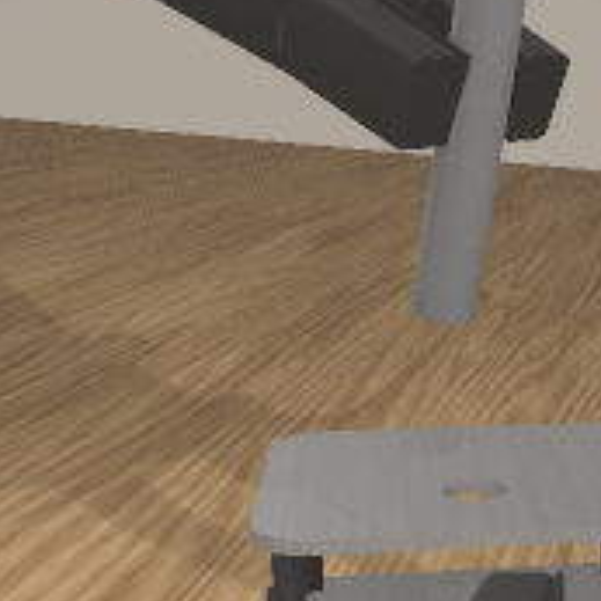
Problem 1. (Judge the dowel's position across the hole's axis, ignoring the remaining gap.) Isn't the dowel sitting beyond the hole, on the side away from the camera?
No

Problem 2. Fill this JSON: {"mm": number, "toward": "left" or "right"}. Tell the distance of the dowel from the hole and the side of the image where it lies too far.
{"mm": 4.3, "toward": "left"}

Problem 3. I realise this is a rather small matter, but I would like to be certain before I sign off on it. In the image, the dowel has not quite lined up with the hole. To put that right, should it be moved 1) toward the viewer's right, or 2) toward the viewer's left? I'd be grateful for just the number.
1

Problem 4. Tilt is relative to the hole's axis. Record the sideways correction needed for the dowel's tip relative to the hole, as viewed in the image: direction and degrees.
Right, 10°

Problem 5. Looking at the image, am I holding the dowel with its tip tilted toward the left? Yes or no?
Yes

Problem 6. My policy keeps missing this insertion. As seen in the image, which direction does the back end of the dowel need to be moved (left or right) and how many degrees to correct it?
Left, 10 degrees

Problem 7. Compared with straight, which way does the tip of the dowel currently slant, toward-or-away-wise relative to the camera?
Away from the camera

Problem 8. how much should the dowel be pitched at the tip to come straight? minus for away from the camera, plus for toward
+9°

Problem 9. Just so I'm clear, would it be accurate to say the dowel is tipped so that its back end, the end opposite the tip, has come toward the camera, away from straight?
Yes
